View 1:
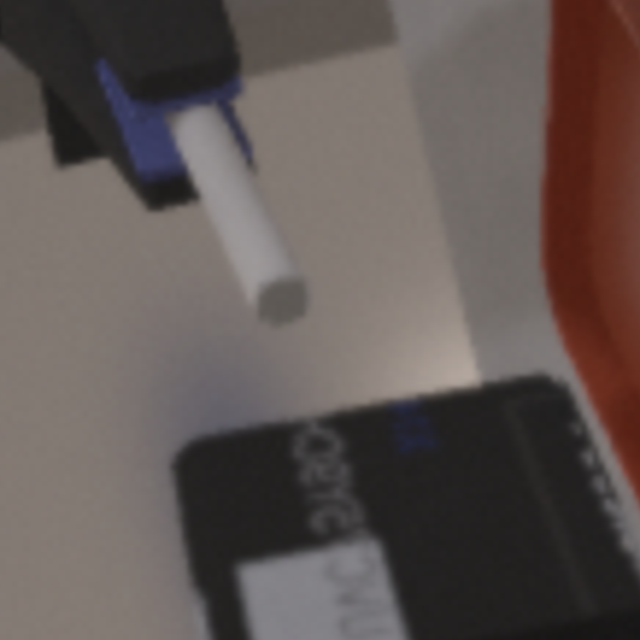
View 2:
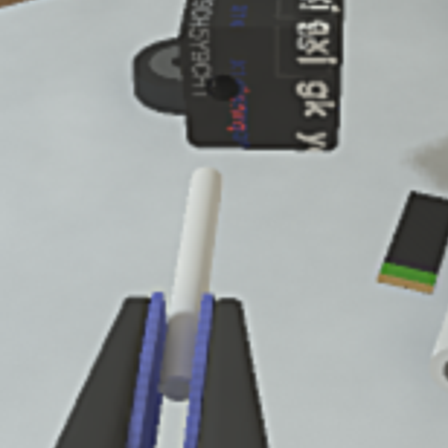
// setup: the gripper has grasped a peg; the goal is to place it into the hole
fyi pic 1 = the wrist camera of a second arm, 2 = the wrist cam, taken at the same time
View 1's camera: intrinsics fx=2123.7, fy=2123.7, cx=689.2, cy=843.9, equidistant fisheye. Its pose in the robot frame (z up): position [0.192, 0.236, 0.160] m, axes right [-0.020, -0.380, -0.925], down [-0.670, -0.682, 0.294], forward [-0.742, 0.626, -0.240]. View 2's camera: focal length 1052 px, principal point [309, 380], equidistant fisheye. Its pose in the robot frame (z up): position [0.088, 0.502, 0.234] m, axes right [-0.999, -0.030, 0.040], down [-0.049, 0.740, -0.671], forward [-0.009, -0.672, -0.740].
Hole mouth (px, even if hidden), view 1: [371, 487]
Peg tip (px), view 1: [283, 300]
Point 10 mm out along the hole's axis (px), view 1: [347, 405]
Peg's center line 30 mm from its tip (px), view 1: [205, 140]
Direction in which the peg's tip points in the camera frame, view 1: [0.38, 0.67, -0.64]
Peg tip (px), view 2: [207, 177]
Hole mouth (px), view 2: [222, 88]
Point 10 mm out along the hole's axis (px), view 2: [217, 124]
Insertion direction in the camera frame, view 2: [0.03, -0.80, 0.59]
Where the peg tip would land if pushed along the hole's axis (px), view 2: [223, 76]
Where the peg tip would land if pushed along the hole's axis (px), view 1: [335, 496]
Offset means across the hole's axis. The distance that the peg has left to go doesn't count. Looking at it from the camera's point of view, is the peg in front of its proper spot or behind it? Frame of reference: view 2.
front
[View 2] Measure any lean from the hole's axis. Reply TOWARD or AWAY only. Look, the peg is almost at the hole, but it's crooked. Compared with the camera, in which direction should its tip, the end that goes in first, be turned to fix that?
TOWARD
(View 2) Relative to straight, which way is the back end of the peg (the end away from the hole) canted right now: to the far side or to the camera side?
Camera side
